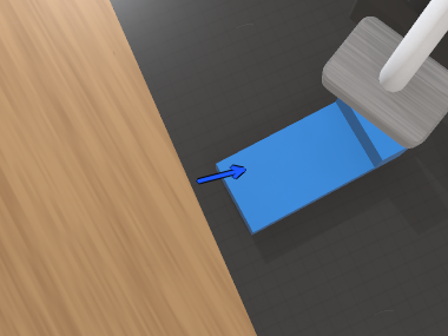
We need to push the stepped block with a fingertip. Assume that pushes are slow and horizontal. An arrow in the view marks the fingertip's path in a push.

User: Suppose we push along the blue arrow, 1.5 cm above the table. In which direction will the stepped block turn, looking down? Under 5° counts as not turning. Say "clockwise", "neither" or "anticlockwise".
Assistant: neither
